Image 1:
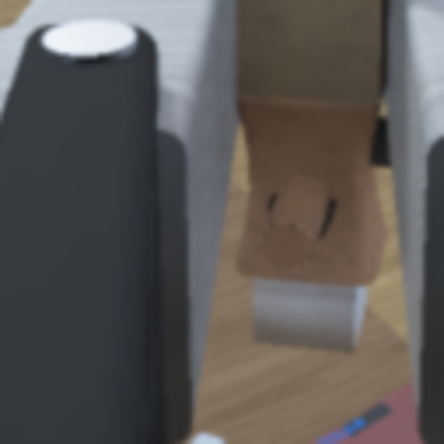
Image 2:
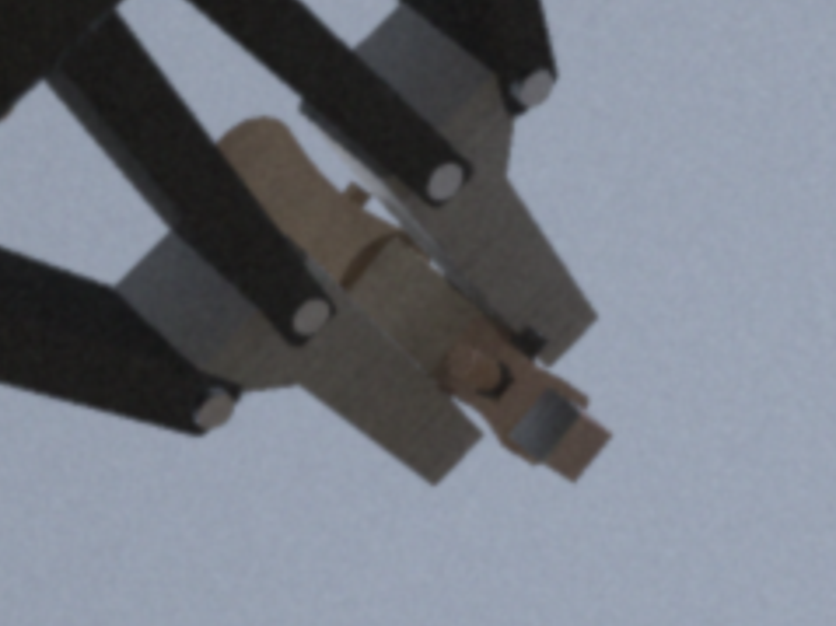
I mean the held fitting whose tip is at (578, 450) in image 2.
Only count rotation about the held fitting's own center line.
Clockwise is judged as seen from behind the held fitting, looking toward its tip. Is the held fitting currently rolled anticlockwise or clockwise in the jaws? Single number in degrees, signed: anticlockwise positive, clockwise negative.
-9
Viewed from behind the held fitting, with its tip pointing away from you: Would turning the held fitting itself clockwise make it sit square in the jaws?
No
